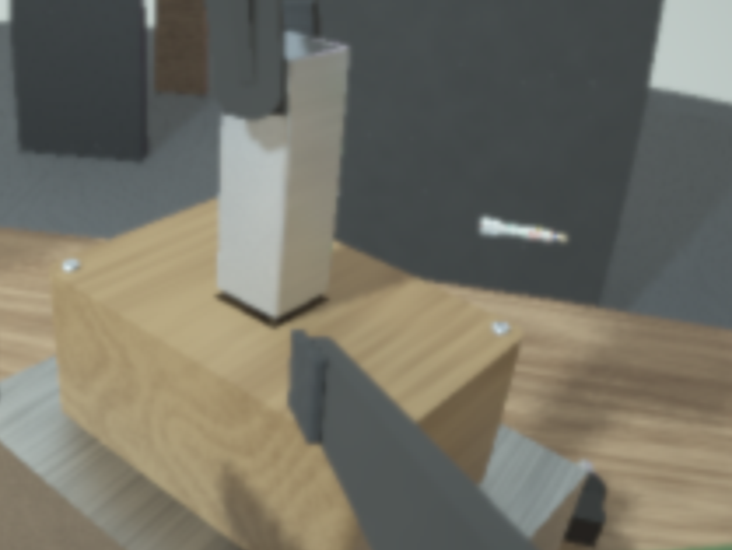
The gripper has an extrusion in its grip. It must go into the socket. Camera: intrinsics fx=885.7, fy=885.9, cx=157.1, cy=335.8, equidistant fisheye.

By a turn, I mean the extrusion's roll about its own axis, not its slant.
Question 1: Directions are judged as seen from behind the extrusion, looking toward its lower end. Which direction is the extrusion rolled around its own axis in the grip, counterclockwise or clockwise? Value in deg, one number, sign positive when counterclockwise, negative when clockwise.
-26
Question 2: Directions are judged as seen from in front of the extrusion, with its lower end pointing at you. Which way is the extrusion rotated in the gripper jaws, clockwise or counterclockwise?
counterclockwise
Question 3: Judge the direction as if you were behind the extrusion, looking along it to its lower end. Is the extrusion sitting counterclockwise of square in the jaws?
no
